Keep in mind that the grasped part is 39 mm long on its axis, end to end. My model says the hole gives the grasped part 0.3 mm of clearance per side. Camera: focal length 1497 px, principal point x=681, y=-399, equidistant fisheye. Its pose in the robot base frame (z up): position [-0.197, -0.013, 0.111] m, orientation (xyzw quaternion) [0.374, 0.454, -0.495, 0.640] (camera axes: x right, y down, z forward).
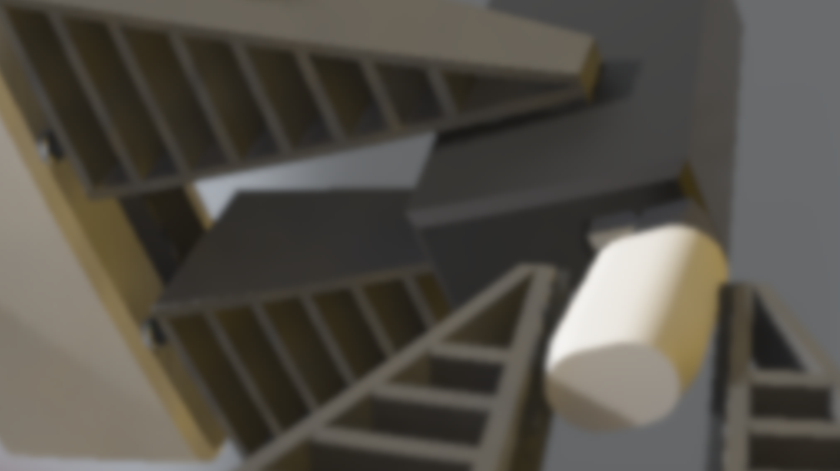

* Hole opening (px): x=617, y=241
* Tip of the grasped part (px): x=678, y=231
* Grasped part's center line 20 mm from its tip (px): x=648, y=303
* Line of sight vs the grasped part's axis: 24°
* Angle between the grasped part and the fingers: 15°
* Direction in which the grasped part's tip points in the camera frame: [0.15, 0.04, 0.99]
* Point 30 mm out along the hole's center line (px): x=586, y=415
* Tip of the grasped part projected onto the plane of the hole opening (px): x=680, y=211
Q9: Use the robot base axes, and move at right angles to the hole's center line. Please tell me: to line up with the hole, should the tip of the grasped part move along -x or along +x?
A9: +x
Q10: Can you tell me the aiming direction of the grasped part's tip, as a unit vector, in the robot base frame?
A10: [0.26, -0.95, 0.16]
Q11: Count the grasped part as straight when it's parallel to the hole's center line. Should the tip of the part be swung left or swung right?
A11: It should be swung left.
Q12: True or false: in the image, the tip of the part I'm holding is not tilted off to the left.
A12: True
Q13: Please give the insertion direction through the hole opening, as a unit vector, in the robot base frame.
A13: [0.00, -0.97, 0.23]
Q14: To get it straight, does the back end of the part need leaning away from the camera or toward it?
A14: Away from the camera
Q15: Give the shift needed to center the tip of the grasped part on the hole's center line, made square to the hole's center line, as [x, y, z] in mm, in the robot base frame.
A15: [4.1, 1.8, 7.6]
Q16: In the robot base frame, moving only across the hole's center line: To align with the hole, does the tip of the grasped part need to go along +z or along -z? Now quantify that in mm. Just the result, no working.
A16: 8 mm +z
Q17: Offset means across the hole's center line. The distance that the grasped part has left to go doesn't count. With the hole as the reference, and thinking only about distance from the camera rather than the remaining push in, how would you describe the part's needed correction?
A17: Further from the camera
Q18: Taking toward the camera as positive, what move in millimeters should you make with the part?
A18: -6 mm
